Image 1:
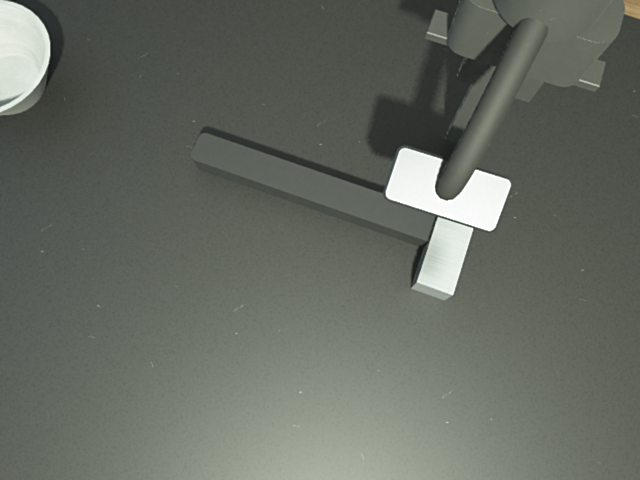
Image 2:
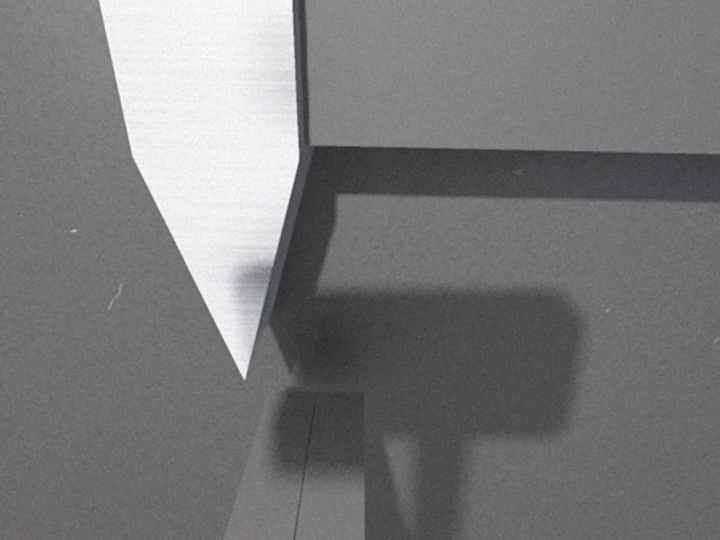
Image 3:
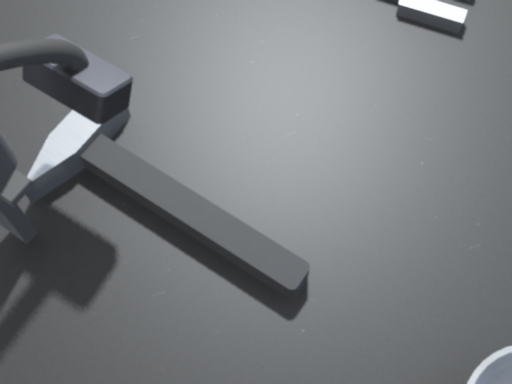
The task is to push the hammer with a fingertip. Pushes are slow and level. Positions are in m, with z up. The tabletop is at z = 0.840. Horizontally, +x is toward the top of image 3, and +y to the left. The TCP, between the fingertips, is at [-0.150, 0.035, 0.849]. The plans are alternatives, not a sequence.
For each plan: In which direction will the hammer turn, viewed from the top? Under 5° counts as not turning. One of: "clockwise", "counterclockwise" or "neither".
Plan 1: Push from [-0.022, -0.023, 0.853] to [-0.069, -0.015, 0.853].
neither
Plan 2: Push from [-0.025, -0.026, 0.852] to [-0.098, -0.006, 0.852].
neither
